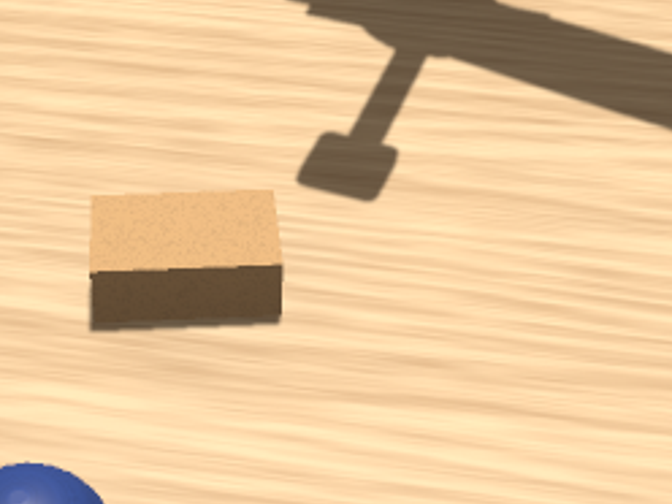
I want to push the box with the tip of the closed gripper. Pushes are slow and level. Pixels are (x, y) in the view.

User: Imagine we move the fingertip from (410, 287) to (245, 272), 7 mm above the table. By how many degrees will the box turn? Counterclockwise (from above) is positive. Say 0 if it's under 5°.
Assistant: 0
